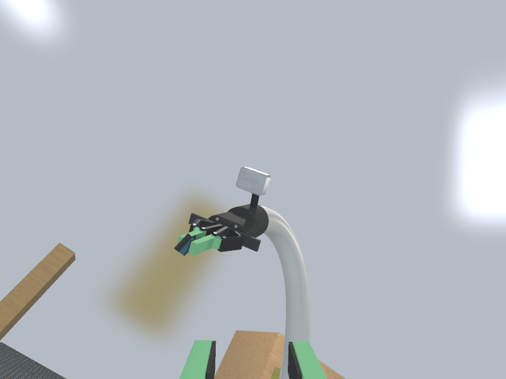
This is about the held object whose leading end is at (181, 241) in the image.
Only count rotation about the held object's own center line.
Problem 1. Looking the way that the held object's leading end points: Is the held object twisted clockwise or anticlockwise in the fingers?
anticlockwise

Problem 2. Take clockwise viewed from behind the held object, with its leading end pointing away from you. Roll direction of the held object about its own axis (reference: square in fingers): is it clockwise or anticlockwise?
anticlockwise

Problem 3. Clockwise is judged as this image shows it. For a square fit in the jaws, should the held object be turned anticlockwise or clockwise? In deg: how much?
anticlockwise, 16.2°

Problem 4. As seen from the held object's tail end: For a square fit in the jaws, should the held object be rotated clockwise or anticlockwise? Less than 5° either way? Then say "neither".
clockwise
